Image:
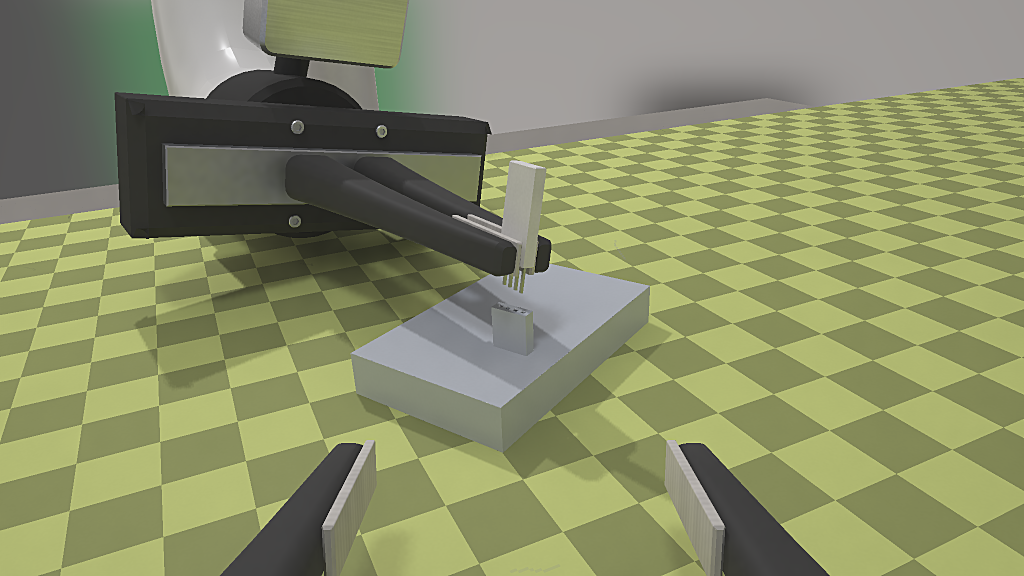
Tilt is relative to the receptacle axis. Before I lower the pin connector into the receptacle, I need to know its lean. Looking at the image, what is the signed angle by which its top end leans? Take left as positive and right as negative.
-8.8°
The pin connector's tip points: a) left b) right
a
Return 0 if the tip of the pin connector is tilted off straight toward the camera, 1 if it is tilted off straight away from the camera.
0
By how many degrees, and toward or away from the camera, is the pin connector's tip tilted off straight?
6.8 degrees, toward the camera.
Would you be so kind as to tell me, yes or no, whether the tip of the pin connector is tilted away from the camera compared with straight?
No
